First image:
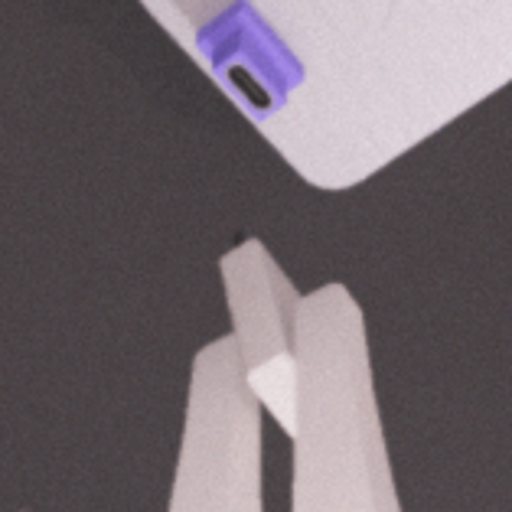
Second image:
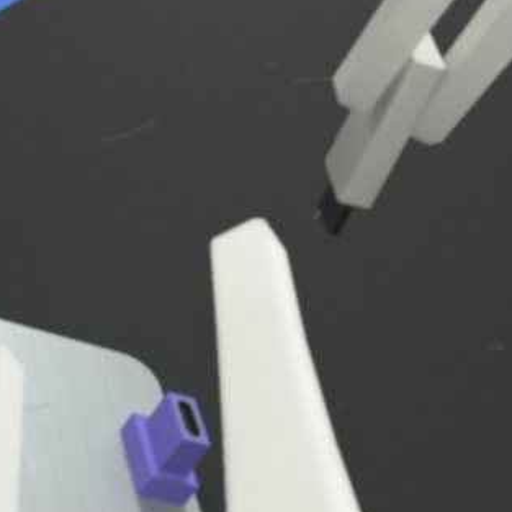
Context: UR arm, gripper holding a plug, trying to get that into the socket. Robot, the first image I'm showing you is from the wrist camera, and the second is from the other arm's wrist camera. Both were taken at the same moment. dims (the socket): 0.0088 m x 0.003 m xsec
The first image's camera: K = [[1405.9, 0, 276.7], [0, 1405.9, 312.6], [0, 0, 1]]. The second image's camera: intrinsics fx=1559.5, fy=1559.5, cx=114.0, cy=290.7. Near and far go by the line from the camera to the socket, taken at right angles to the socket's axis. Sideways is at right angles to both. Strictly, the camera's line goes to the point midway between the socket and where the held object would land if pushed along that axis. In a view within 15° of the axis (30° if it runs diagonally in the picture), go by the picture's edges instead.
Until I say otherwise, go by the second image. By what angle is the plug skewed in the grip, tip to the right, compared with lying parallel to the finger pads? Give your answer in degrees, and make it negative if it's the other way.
10
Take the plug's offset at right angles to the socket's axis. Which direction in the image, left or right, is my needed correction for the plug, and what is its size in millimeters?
Right, 1 mm
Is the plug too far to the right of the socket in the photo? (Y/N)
N
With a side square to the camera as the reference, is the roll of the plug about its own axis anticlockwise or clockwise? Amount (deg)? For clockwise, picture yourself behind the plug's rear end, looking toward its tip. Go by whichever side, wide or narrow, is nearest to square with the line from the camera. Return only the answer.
anticlockwise, 27°
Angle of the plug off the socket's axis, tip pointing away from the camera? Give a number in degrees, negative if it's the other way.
7
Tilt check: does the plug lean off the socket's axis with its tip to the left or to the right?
right
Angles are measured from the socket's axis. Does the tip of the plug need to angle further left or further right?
Further left
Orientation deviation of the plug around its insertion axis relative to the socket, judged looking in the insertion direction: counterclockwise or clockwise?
clockwise
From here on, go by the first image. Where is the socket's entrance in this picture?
(249, 87)
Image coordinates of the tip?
(255, 254)
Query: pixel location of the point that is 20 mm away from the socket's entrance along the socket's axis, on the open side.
(247, 154)
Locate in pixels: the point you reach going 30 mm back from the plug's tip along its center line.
(289, 384)
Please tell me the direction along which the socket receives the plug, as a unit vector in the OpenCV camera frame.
[0.00, -0.60, 0.80]
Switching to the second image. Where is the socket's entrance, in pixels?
(188, 418)
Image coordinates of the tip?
(327, 220)
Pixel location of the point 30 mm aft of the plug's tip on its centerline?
(411, 62)
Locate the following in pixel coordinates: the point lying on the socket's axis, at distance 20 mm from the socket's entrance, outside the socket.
(250, 337)
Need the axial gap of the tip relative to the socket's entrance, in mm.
45 mm
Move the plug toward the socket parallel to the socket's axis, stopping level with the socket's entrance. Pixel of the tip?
(181, 414)
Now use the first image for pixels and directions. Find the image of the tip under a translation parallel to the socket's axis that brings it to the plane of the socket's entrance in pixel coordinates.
(259, 85)
